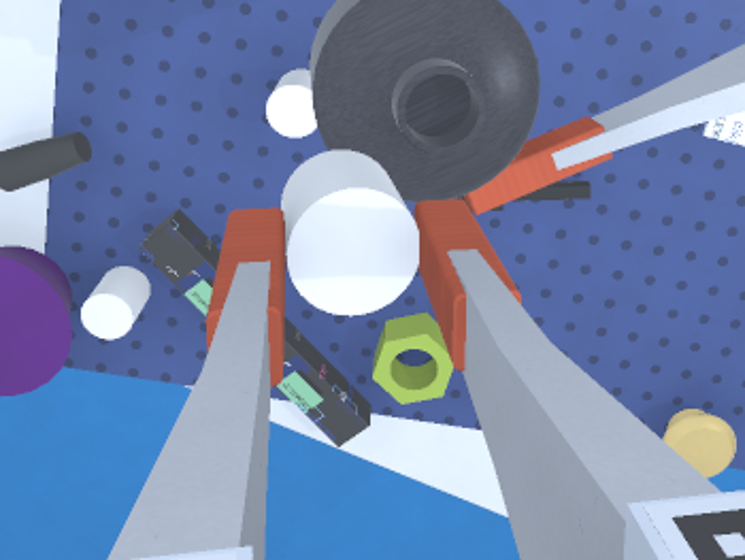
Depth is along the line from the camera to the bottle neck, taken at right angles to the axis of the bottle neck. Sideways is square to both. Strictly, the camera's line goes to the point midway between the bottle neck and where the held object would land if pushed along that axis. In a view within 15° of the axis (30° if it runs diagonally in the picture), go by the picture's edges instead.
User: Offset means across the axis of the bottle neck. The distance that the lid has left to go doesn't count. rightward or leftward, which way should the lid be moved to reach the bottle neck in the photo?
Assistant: rightward
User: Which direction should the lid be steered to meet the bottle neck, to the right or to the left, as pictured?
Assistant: It should be steered to the right.
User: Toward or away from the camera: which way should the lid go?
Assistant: Toward the camera
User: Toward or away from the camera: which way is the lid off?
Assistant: Away from the camera
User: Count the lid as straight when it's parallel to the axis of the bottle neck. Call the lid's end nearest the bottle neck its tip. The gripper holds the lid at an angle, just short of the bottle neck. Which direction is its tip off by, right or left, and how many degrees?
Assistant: Left, 3 degrees
